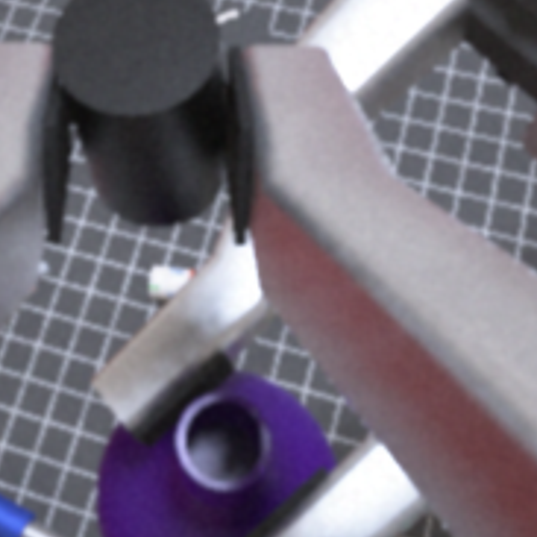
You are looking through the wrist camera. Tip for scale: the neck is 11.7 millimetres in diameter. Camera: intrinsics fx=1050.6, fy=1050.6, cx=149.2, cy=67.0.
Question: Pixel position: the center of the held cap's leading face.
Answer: (159, 164)

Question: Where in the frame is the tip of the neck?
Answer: (223, 440)

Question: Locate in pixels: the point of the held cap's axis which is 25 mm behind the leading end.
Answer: (135, 42)

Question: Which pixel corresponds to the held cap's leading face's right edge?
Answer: (229, 161)

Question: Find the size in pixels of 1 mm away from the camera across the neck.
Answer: 8.6

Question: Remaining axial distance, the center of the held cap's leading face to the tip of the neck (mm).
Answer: Unclear from nearly end-on: about 19 to 34 mm. A side view would help.

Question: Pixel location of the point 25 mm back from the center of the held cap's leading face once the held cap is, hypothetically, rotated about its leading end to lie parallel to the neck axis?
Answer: (150, 41)

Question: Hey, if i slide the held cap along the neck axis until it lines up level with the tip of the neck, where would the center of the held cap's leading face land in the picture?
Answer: (166, 260)

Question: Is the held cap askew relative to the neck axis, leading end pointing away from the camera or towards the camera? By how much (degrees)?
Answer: 0°

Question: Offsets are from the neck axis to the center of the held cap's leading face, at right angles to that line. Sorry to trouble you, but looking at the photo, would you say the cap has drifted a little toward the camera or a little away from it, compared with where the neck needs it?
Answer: away

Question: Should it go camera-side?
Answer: Yes.
